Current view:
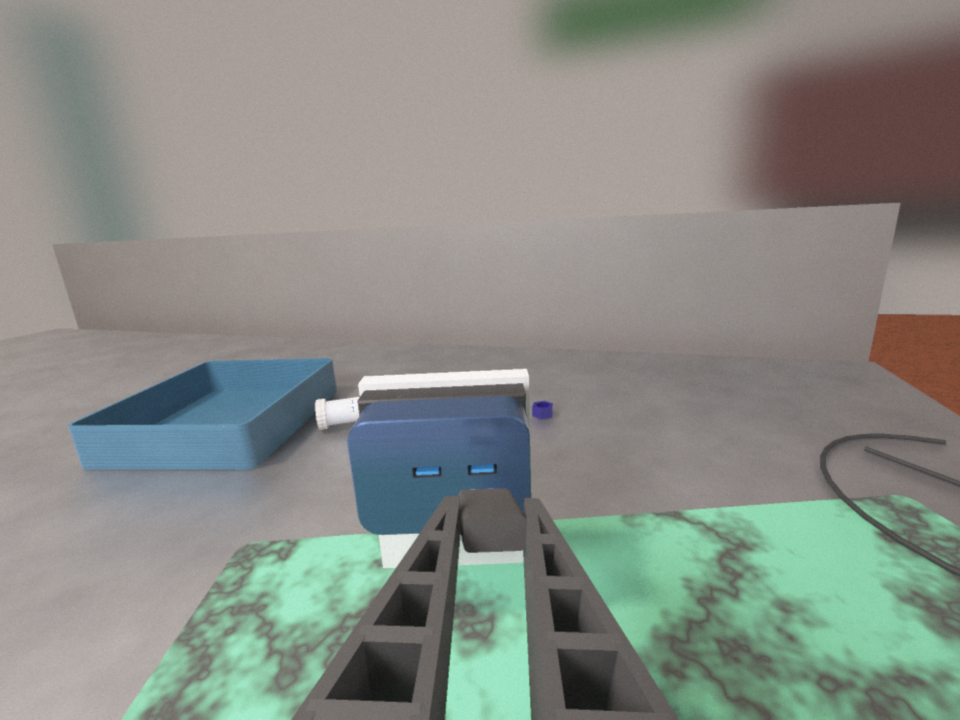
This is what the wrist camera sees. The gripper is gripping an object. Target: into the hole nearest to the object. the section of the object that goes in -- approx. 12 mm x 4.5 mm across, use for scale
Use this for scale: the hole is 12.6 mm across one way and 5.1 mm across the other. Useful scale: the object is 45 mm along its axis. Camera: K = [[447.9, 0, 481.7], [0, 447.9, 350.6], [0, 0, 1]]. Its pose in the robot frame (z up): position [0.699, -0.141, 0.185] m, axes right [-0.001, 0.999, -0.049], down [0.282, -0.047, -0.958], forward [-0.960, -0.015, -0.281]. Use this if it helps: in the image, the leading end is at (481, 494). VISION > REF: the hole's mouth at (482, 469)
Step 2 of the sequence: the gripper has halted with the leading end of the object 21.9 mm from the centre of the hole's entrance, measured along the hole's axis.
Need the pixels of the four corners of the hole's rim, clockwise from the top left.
(467, 465), (496, 463), (497, 474), (468, 475)
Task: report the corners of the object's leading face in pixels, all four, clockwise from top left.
(466, 489), (497, 488), (497, 500), (466, 501)
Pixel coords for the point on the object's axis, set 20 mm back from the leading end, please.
(486, 509)
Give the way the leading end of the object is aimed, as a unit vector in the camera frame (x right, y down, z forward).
[-0.08, 0.07, 0.99]
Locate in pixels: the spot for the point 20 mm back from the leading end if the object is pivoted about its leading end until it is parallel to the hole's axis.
(481, 529)
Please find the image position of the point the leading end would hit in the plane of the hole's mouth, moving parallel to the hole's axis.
(481, 464)
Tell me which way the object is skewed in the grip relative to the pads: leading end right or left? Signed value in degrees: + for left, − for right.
6
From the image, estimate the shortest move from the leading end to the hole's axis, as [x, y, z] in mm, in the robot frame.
[0.0, 0.1, -2.6]
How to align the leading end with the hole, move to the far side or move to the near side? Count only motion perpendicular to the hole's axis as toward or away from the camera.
Far side
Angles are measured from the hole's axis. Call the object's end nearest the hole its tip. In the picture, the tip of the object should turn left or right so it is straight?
right
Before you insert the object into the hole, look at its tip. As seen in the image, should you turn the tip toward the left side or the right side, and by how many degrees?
The right side, 5 degrees
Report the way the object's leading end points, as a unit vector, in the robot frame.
[-0.93, -0.10, -0.34]
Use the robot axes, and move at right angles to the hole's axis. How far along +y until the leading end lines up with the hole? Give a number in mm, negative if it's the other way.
0
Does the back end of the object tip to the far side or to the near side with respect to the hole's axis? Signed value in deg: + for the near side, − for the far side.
20
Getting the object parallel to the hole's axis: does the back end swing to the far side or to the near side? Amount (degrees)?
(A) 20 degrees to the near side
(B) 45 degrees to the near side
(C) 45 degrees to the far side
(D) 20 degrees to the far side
D
